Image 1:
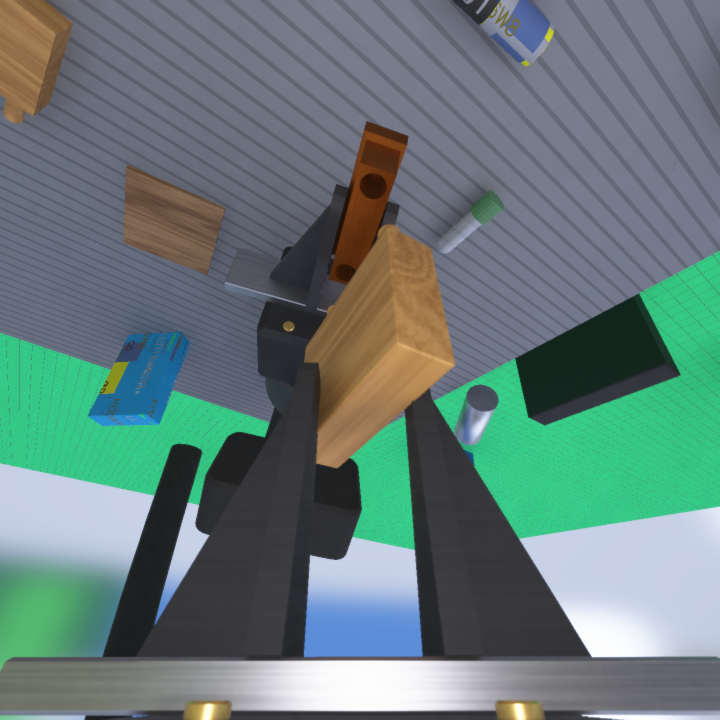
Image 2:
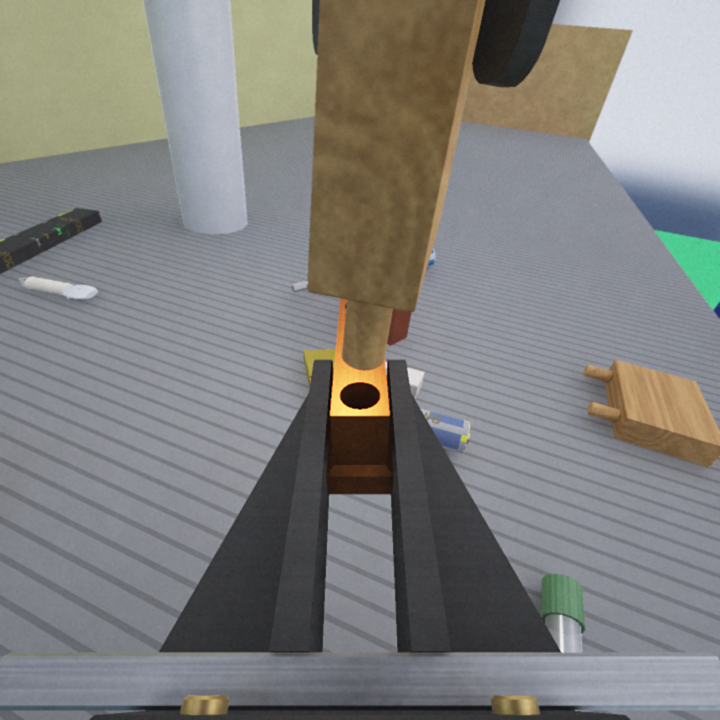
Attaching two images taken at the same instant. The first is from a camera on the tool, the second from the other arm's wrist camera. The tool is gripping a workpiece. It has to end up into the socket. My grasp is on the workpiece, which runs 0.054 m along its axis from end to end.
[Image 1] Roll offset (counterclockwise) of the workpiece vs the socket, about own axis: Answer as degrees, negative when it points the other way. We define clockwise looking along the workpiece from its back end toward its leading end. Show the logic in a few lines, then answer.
Across its leading end, its midline runs from [351, 271] to [369, 279]
Matched to the socket, that would run from [350, 273] to [370, 277]
So it's rolled about 14° clockwise
Answer: -14
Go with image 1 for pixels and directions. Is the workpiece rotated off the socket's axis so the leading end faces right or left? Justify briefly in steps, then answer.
Leading end at [360, 275]
50 mm back along its center line: [360, 404]
If it were straight, that would be at [333, 410]
The difference has a component of 24.8 px right
At about 4.11 px/mm, that's 24.8 / 4.11 = 6.0 mm
Its back end leans asin(6.0 / 50) = 7° that way, so its leading end points left
Answer: Left
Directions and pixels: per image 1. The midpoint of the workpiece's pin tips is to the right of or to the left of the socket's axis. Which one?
Right
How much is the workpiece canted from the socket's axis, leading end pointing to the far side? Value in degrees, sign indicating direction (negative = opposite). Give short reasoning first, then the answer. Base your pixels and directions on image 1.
Leading end at [360, 275]
50 mm back along its center line: [360, 404]
If it were straight, that would be at [333, 410]
The difference has a component of 9.3 px to the near side
At about 2.05 px/mm, that's 9.3 / 2.05 = 4.5 mm
Its back end leans asin(4.5 / 50) = 5° that way, so its leading end points to the far side
Answer: +5
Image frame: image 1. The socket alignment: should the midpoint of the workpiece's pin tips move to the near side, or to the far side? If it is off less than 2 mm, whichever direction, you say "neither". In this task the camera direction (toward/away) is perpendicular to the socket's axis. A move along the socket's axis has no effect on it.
Near side
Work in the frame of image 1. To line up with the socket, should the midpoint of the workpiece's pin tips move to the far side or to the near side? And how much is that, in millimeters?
Near side, 7.1 mm
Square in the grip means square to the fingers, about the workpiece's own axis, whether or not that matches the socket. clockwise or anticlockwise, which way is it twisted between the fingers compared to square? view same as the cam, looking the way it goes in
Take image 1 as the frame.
clockwise
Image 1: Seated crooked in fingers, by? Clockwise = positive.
+29°
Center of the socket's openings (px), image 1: [357, 234]
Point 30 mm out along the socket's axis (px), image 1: [343, 299]
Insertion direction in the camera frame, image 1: [0.13, -0.79, 0.60]
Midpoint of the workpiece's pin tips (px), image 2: [381, 318]
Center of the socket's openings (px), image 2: [360, 343]
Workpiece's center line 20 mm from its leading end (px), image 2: [398, 211]
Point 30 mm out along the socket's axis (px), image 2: [360, 207]
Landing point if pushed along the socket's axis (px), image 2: [380, 361]
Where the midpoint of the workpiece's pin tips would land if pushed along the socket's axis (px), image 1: [364, 254]
